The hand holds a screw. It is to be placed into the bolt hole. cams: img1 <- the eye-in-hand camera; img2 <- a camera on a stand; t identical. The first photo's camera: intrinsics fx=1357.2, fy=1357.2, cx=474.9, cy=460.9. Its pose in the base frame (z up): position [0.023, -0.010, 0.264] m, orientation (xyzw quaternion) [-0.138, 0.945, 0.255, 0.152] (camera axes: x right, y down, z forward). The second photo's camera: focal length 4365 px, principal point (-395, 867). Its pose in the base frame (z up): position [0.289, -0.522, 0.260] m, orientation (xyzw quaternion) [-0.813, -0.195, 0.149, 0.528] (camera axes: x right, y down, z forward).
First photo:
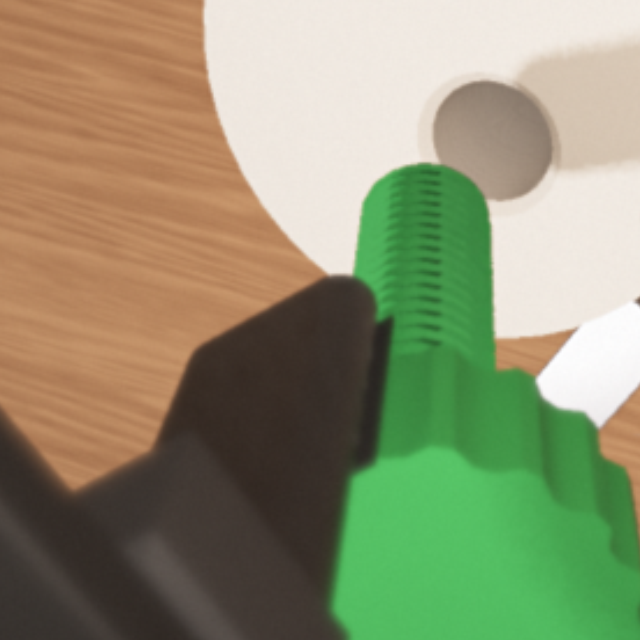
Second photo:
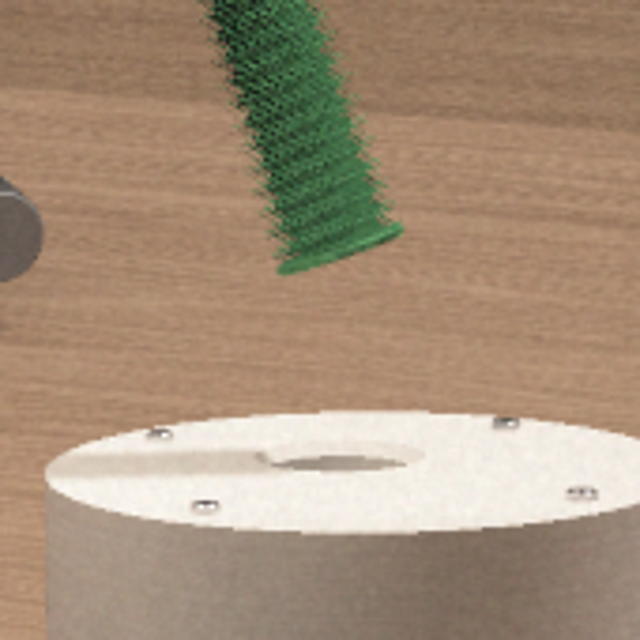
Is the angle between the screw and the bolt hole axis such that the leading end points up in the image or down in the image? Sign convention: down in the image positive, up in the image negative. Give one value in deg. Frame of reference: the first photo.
-1
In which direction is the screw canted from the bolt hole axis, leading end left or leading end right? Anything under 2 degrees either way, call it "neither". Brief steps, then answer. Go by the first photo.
Leading end at (426, 221)
50 mm back along its center line: (415, 415)
If it were straight, that would be at (280, 396)
The difference has a component of 127.7 px right
At about 7.92 px/mm, that's 127.7 / 7.92 = 16.1 mm
Its back end leans asin(16.1 / 50) = 19° that way, so its leading end points left
Answer: left
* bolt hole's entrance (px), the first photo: (487, 146)
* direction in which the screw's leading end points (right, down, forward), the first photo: [0.00, -0.60, 0.80]
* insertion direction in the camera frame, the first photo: [0.32, -0.55, 0.77]
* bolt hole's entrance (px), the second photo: (340, 455)
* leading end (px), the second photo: (342, 255)
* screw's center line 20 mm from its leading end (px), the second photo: (299, 123)
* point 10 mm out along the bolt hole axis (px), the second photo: (340, 388)
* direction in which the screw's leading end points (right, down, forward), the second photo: [0.33, 0.93, 0.13]
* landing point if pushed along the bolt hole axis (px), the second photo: (340, 455)
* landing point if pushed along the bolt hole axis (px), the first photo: (487, 146)
